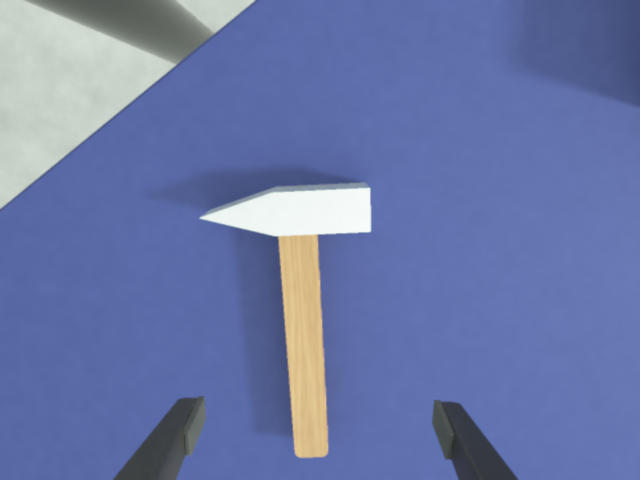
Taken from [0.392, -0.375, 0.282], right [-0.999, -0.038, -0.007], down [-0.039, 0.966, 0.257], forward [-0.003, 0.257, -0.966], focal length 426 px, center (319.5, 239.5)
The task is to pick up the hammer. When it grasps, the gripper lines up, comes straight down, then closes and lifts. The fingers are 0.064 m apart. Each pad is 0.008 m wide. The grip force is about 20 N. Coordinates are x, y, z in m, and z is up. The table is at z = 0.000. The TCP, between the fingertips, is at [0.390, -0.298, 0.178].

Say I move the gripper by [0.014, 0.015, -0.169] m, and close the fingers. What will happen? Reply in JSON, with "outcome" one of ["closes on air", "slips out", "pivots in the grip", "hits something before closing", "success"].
{"outcome": "success"}

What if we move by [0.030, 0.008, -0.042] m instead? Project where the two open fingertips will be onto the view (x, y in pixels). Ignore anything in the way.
[157, 353] and [325, 356]

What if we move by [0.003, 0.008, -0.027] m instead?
[218, 377] and [401, 380]

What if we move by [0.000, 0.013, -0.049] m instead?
[239, 357] and [398, 359]

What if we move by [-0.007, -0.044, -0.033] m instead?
[249, 230] and [442, 233]

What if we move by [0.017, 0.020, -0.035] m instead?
[187, 390] and [358, 393]

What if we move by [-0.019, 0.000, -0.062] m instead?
[289, 315] and [440, 317]

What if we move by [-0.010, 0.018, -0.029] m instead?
[256, 399] and [435, 402]
